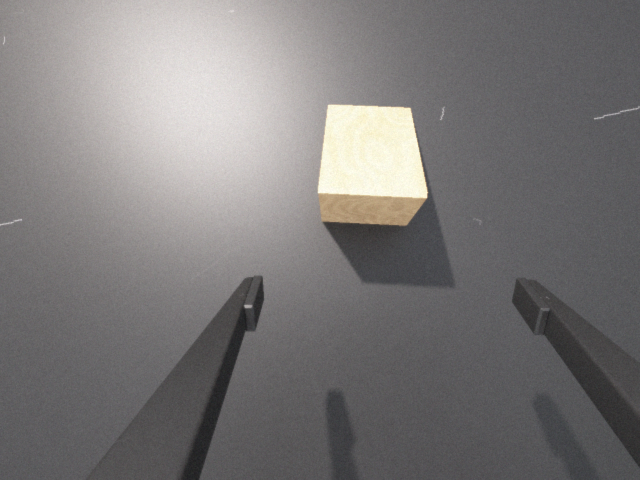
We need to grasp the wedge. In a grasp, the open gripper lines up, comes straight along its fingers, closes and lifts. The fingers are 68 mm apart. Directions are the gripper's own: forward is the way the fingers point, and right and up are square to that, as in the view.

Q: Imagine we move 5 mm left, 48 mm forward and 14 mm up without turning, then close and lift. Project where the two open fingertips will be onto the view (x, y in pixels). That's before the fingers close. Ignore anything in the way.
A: [268, 186] and [456, 186]

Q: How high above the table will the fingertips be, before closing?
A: 22 mm

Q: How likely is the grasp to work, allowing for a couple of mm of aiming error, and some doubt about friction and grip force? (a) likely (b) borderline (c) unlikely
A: a
